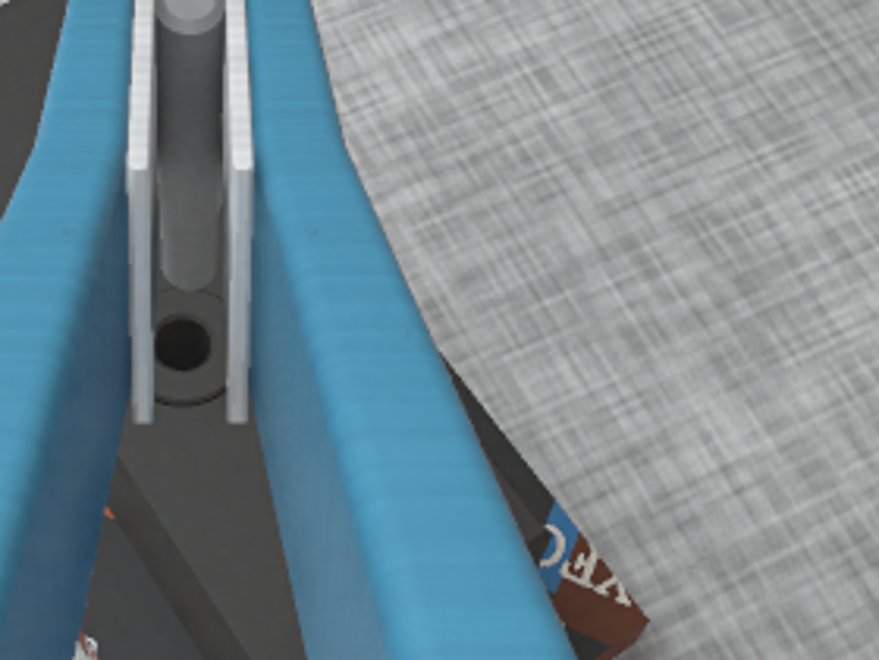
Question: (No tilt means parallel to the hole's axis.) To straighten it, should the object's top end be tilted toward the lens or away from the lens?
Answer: Away from the lens, 3 degrees.
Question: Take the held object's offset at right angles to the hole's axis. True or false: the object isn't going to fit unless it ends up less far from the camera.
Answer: False
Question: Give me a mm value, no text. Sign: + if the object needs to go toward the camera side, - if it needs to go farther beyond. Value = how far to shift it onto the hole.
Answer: -14.4
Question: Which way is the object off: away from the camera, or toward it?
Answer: toward
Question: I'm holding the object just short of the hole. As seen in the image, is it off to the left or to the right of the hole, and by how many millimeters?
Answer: To the right, 0.7 mm
